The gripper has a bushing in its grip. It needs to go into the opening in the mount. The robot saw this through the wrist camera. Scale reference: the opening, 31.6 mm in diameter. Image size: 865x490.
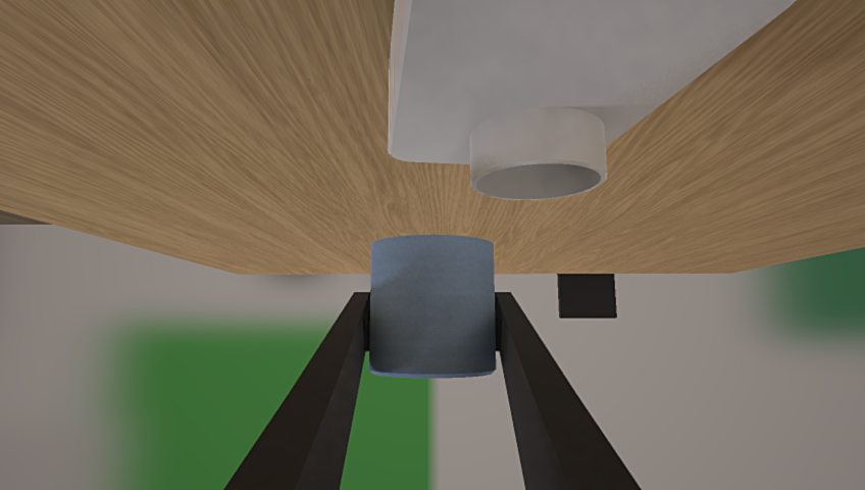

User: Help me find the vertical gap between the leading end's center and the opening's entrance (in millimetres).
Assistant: 16.1 mm
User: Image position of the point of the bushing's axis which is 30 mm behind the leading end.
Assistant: (432,365)
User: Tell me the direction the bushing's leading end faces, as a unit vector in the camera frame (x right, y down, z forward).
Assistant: [0.00, -0.99, 0.17]
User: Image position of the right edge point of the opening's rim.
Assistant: (599,181)
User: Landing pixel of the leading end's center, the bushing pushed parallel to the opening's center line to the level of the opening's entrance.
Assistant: (432,185)
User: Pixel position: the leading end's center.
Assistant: (432,245)
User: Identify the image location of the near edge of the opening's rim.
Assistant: (543,163)
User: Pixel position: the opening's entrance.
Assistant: (537,183)
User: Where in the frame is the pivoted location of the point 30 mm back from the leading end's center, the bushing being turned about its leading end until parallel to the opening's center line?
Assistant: (432,365)
